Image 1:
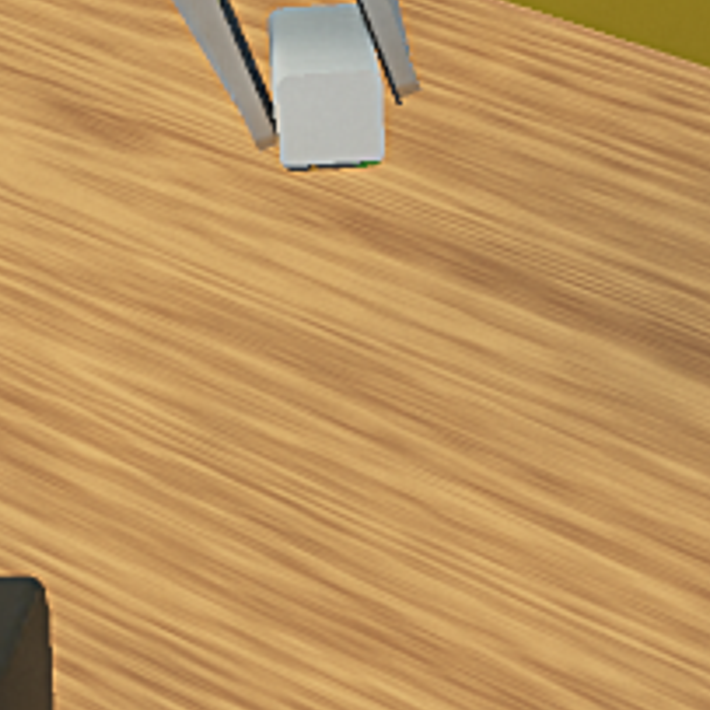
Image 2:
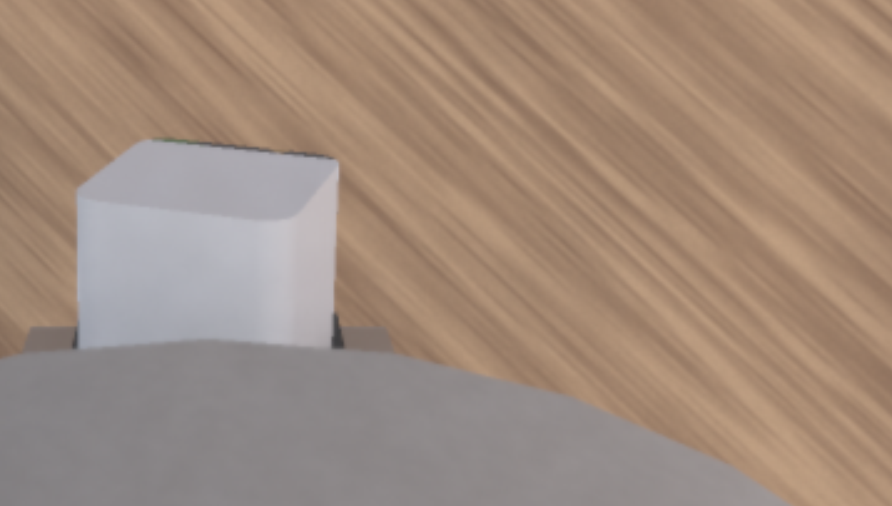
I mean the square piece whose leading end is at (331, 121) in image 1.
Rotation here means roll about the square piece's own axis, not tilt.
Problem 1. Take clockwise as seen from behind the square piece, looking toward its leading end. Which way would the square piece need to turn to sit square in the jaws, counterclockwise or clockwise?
clockwise

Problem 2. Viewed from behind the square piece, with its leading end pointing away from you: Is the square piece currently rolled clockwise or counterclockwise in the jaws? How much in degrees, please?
18° counterclockwise

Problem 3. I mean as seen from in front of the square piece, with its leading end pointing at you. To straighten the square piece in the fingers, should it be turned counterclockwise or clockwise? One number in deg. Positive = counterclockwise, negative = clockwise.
18
